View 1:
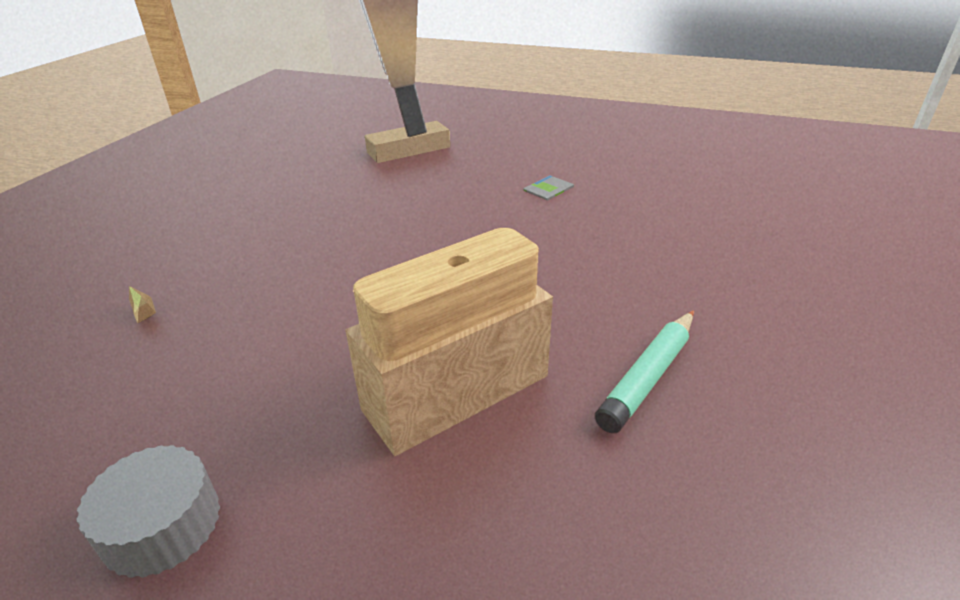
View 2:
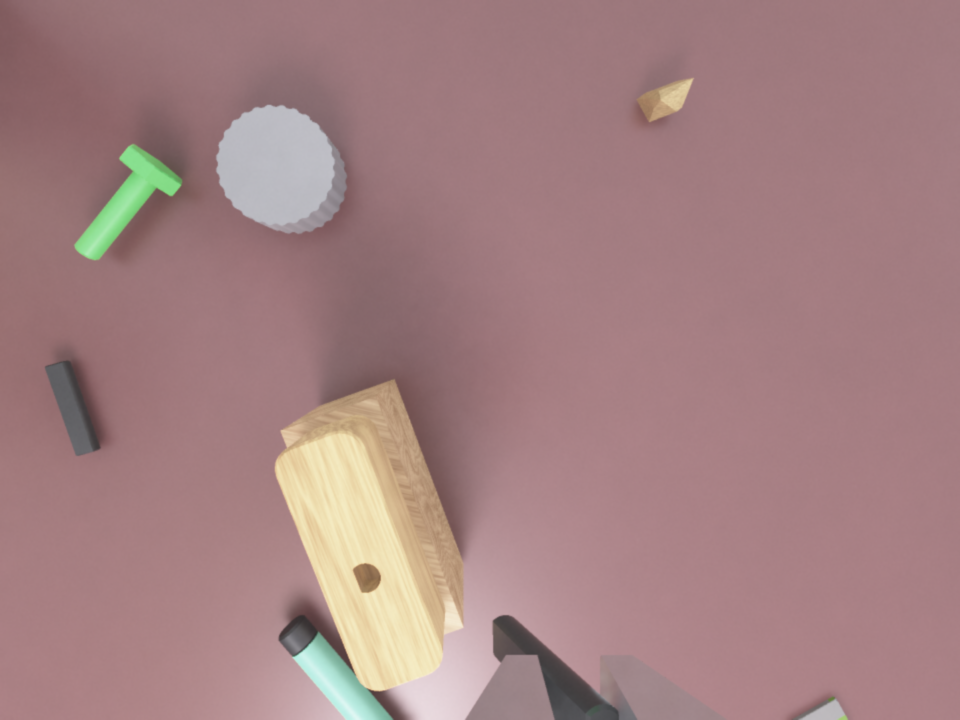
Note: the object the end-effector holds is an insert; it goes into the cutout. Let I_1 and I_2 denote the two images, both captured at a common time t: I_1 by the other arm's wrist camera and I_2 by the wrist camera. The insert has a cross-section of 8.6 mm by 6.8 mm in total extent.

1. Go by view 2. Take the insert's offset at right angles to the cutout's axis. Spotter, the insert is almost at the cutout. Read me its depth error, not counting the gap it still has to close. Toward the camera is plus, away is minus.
+12.2 mm
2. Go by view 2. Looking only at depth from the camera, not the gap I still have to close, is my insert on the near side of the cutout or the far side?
It's on the near side.
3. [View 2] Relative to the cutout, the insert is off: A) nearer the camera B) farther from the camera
A
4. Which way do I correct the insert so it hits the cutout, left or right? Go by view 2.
left
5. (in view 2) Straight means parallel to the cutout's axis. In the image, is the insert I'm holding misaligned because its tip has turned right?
No
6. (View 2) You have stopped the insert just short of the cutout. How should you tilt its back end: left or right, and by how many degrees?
Left, 18°
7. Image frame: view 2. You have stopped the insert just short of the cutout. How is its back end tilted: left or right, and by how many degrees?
Right, 18°
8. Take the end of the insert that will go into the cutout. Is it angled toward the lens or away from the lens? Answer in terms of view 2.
Away from the lens
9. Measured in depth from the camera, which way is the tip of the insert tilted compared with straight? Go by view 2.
Away from the camera
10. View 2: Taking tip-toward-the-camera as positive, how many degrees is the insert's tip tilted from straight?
-11 degrees
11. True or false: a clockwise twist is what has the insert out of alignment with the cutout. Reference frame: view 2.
True
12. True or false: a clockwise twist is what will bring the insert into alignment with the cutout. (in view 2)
False
